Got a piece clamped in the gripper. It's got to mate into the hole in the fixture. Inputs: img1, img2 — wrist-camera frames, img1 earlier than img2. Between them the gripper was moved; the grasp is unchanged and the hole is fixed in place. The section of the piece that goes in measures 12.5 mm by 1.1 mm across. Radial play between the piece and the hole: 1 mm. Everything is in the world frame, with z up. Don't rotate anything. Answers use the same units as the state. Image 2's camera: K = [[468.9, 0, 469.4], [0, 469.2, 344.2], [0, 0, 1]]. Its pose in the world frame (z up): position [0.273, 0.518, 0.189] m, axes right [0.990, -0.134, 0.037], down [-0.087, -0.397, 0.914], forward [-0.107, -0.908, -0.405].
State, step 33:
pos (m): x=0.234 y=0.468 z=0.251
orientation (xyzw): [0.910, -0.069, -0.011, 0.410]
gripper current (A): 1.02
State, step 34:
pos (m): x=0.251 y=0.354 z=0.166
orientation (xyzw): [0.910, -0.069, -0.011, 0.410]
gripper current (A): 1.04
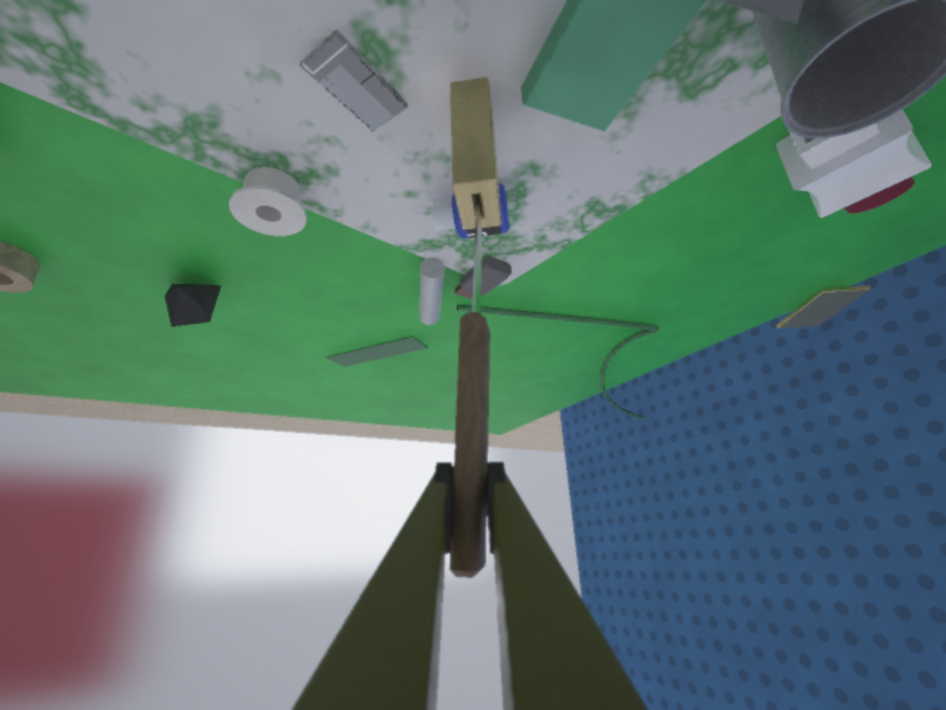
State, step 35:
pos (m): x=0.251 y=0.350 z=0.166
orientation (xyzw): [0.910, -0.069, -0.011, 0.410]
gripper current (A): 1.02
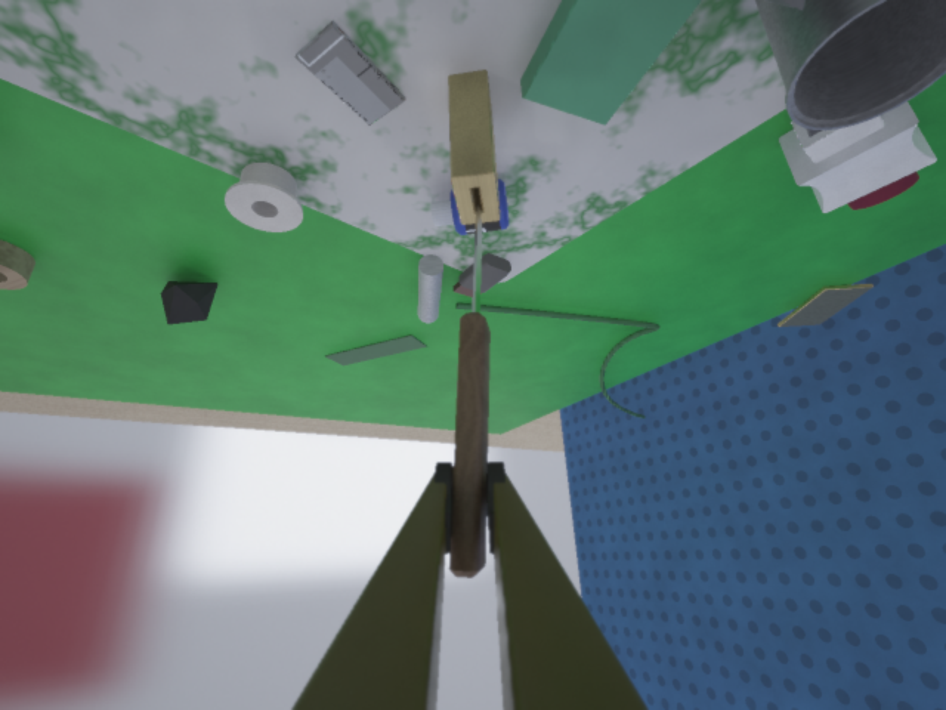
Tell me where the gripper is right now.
x=0.251 y=0.350 z=0.166
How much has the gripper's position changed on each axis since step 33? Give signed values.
x=0.017 y=-0.118 z=-0.085
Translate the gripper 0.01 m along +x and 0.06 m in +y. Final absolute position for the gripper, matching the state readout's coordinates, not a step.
x=0.261 y=0.410 z=0.166
